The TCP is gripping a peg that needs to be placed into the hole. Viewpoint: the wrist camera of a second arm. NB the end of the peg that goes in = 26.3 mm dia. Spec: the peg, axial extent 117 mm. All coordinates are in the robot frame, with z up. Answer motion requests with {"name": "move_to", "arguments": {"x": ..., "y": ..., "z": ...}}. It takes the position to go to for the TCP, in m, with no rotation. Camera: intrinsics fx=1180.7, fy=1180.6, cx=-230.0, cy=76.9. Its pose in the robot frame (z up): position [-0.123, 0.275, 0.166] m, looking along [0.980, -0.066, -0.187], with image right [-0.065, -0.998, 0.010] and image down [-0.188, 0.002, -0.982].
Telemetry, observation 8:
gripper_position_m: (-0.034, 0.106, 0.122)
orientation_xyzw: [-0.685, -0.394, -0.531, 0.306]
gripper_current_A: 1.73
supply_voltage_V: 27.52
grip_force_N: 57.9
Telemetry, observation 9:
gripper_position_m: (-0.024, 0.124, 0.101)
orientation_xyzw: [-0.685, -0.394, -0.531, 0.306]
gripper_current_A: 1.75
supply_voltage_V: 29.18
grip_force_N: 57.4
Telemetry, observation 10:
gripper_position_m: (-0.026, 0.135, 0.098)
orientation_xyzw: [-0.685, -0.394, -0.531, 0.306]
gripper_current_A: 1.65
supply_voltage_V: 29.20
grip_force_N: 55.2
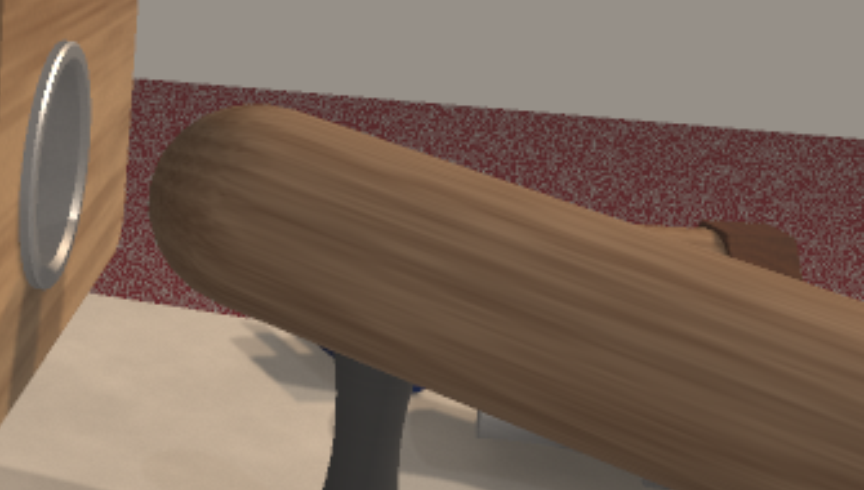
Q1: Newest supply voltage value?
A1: 29.20 V
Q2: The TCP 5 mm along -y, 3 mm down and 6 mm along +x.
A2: {"name": "move_to", "arguments": {"x": -0.020, "y": 0.130, "z": 0.095}}
